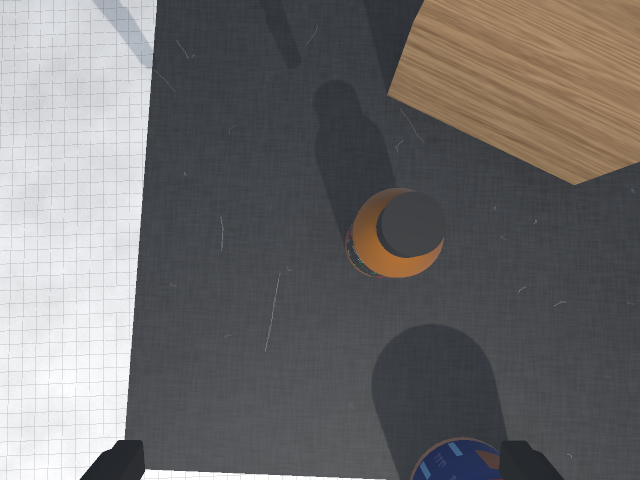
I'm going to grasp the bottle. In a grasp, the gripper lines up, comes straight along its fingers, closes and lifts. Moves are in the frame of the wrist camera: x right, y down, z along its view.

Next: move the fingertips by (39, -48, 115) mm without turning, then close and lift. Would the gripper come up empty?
No.
